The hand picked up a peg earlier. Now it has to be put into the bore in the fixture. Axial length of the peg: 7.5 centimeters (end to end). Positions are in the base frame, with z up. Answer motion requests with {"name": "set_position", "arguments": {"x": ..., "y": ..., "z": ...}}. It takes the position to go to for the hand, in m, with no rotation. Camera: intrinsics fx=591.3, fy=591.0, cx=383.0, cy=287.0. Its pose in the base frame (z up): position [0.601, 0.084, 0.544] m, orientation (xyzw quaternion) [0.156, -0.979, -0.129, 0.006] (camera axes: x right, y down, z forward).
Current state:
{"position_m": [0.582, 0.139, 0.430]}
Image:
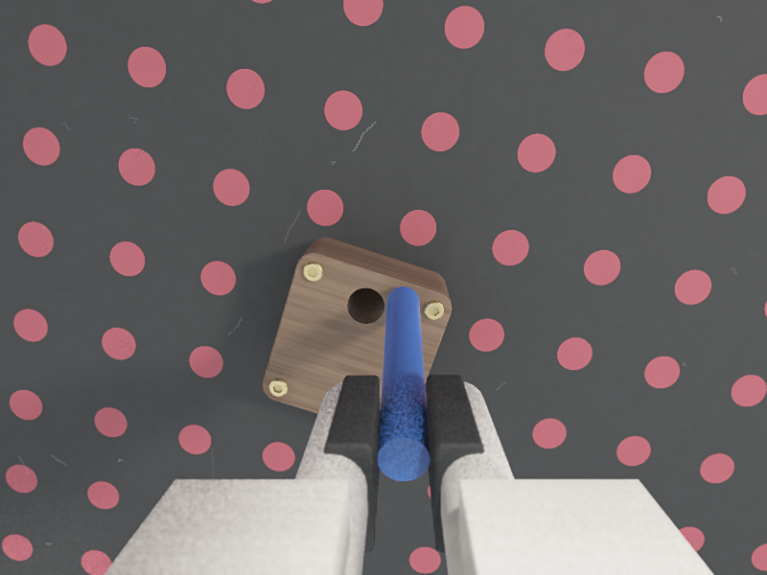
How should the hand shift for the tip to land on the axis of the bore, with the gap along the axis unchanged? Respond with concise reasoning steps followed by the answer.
Now at [0.582, 0.139, 0.430]
Move by [0.010, 0.006, 0.000]
x: 0.582 + 0.010 = 0.592
y: 0.139 + 0.006 = 0.145
z: 0.430 + 0.000 = 0.430
=> {"name": "set_position", "arguments": {"x": 0.592, "y": 0.145, "z": 0.430}}
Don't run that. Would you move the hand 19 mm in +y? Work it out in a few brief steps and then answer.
Now at [0.582, 0.139, 0.430]
Move by [0.000, 0.019, 0.000]
x: 0.582 + 0.000 = 0.582
y: 0.139 + 0.019 = 0.158
z: 0.430 + 0.000 = 0.430
=> {"name": "set_position", "arguments": {"x": 0.582, "y": 0.158, "z": 0.430}}
